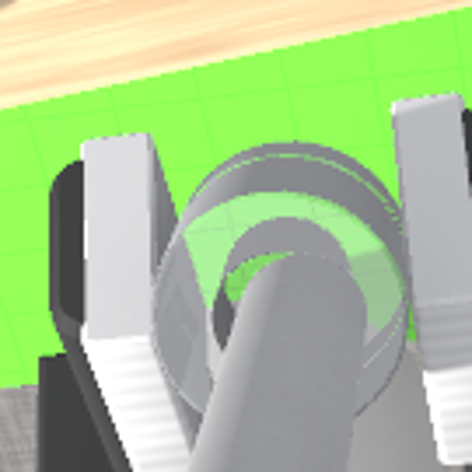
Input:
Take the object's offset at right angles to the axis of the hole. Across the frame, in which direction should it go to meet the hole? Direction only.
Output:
left
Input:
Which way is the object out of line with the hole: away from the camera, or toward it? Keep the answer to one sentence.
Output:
It is out of line toward the camera.
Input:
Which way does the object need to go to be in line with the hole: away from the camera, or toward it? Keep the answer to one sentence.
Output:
It needs to go away from the camera.
